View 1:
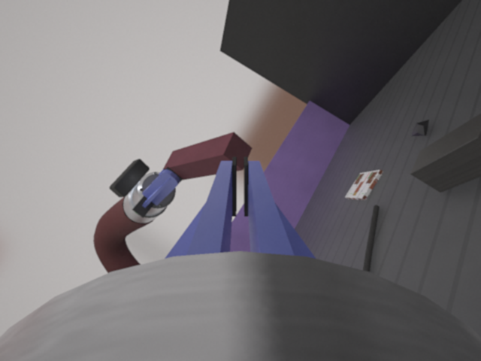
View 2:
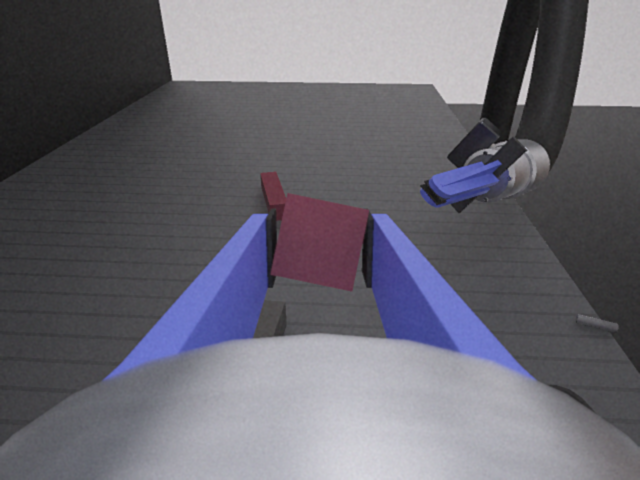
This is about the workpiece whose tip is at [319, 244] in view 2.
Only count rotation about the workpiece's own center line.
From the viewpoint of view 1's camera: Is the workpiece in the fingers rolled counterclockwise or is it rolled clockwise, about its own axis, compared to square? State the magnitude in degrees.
12 degrees counterclockwise
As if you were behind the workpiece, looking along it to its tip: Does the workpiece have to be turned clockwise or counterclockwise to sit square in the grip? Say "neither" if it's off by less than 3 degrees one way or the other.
counterclockwise
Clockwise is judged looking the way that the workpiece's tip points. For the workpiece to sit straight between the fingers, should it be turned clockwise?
no
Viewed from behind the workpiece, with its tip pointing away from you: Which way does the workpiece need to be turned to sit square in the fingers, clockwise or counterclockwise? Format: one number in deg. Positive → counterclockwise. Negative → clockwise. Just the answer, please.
+12
